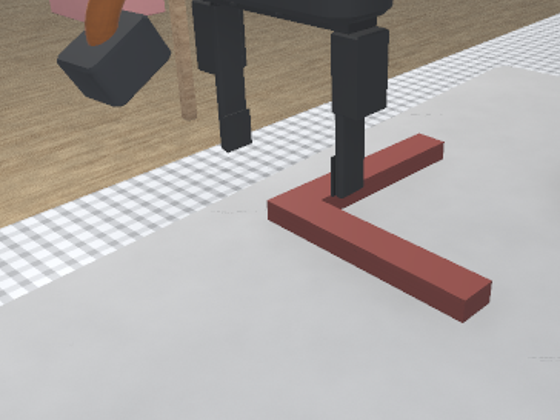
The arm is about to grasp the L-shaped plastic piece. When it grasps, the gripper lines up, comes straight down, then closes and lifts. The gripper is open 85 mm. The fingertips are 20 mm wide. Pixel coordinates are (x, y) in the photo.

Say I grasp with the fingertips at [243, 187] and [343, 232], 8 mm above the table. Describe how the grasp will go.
A finger hits the L-shaped plastic piece on the way in.
